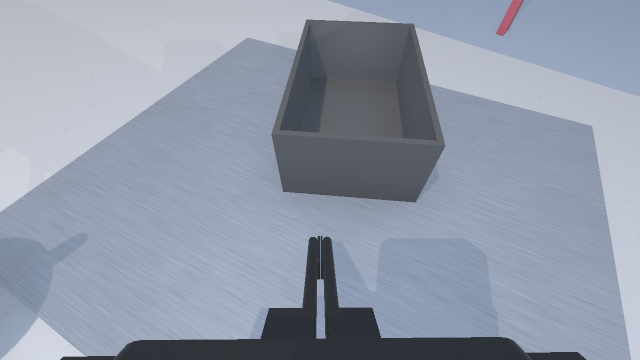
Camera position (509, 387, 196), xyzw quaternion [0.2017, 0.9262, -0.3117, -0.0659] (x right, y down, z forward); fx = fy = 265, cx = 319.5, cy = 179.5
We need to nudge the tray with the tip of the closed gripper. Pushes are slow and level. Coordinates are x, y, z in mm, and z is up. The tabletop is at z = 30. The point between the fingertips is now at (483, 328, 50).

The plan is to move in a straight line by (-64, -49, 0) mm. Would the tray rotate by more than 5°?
Yes

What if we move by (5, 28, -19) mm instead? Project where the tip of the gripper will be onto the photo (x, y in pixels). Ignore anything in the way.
(332, 302)
